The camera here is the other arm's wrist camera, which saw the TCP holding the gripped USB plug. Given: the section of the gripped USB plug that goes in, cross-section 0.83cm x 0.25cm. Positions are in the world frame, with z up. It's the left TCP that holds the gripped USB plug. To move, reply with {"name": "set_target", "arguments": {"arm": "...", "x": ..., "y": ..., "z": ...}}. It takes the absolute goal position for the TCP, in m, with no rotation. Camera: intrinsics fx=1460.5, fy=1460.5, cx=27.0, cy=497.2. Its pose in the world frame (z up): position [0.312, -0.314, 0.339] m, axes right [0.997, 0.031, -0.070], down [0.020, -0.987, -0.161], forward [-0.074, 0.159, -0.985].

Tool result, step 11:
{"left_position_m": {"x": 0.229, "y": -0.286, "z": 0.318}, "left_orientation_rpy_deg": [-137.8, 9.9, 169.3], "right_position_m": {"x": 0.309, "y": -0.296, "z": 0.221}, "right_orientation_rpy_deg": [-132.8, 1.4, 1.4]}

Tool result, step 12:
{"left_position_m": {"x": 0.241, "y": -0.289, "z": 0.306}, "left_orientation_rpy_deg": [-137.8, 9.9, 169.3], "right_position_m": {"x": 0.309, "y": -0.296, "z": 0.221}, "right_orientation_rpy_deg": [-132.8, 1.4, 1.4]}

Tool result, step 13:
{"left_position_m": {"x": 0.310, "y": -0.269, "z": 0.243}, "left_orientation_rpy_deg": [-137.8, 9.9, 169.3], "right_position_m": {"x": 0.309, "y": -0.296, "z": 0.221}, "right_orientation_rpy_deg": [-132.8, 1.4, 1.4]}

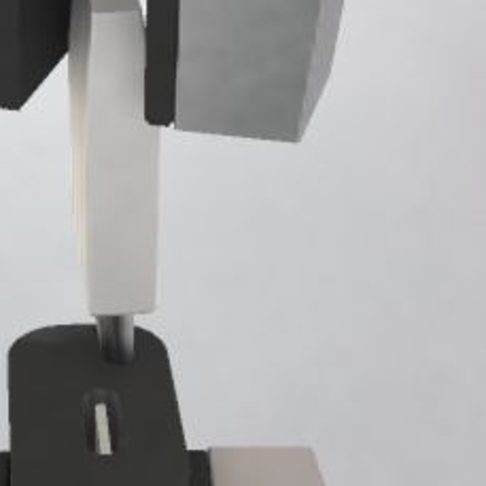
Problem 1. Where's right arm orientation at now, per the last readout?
[-132.8, 1.4, 1.4]

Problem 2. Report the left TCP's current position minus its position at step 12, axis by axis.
{"x": 0.069, "y": 0.020, "z": -0.063}

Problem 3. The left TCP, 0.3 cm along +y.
{"name": "set_target", "arguments": {"arm": "left", "x": 0.310, "y": -0.266, "z": 0.243}}
